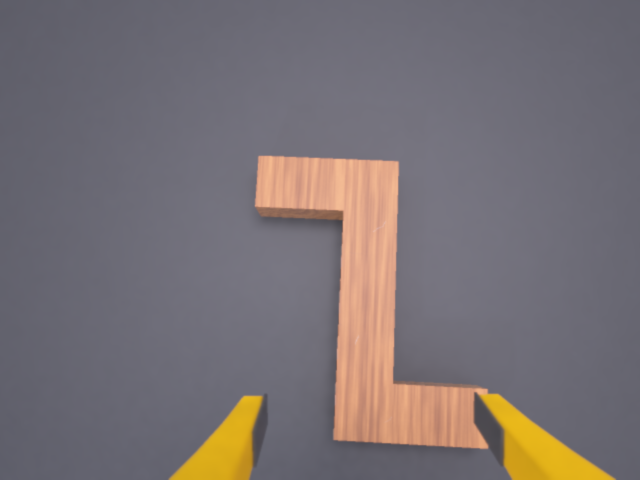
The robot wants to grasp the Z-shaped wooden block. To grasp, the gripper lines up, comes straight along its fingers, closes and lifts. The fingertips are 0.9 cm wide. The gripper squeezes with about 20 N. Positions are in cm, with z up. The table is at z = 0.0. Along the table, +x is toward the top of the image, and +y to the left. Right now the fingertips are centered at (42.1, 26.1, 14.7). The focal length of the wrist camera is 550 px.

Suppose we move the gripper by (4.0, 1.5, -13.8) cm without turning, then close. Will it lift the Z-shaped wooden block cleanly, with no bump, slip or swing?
No.
